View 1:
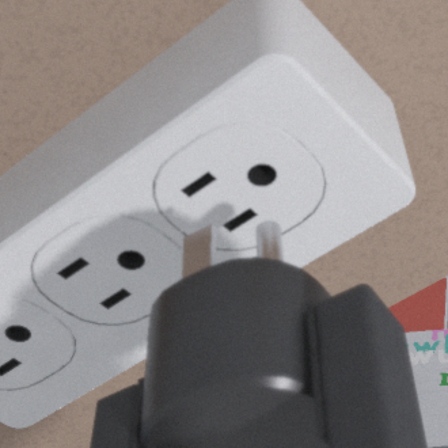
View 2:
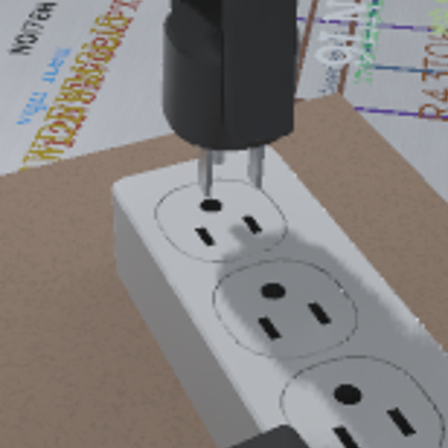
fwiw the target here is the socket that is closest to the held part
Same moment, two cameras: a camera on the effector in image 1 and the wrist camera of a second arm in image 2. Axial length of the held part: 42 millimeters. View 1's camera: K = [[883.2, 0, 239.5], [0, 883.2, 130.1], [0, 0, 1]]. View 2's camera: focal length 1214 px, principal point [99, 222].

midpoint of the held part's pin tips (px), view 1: [241, 240]
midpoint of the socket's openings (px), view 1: [239, 190]
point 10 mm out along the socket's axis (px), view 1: [240, 224]
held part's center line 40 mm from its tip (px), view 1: [247, 432]
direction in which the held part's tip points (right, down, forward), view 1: [-0.02, -0.63, 0.77]
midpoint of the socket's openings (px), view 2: [220, 218]
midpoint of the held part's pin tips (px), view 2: [222, 174]
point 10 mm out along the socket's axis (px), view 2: [221, 187]
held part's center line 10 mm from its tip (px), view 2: [224, 141]
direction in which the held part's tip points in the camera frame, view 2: [0.02, 0.77, 0.63]
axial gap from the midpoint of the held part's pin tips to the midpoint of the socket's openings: 13.9 mm
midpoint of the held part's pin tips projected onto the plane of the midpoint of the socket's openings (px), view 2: [222, 218]
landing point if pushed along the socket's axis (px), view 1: [240, 191]

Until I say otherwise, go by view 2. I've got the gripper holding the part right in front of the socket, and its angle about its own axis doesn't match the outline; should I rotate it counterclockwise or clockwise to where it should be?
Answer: Rotate it 6.7° counterclockwise.

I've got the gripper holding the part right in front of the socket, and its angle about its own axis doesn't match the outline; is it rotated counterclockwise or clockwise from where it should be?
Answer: It's rotated 6.7° clockwise from where it should be.

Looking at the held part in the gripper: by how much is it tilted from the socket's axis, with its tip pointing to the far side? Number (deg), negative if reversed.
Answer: +0.6

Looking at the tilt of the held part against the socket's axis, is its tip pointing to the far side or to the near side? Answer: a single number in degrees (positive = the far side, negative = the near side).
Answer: +0.6

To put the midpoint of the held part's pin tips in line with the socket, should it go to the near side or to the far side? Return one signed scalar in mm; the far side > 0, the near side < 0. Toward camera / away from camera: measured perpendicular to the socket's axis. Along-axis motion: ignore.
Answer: -0.2
